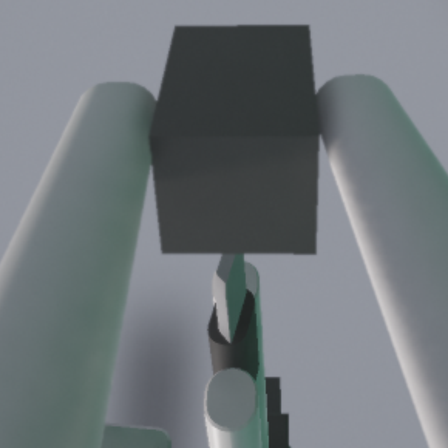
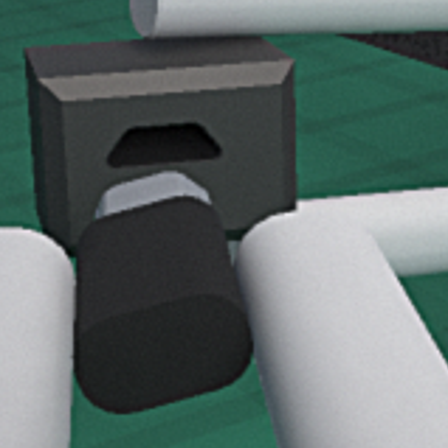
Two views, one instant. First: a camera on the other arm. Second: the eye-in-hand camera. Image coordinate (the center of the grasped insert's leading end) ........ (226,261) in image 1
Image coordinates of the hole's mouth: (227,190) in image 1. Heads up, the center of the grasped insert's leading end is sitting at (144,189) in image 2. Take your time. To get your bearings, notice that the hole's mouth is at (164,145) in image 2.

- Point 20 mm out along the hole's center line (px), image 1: (231,274)
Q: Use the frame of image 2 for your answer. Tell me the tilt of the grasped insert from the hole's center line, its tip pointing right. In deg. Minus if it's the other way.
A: 7
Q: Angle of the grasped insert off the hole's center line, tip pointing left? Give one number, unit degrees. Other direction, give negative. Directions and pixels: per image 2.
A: -7
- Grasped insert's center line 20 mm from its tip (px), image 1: (232,321)
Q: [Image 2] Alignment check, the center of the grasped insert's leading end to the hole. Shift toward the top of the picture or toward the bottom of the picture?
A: Down
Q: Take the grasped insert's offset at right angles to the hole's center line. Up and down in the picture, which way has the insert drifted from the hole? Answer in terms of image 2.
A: Up
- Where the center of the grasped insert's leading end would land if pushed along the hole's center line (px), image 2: (114,138)
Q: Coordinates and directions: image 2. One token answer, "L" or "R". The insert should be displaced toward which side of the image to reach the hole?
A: R
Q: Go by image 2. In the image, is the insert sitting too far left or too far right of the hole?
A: Left
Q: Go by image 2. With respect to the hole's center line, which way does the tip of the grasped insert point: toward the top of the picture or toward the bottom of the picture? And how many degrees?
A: 1° up
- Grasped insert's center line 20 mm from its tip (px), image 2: (152,254)
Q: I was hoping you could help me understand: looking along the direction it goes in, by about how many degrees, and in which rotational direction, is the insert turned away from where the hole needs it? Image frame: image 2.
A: 13° counterclockwise
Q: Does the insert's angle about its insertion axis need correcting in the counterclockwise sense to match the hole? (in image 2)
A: No.
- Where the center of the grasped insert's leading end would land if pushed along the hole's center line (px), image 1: (221,167)
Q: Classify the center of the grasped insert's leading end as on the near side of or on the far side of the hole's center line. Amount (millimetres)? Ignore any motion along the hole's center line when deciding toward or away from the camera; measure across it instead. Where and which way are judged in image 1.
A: 6.2 mm to the far side
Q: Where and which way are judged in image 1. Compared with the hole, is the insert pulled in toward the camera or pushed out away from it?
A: Pushed out
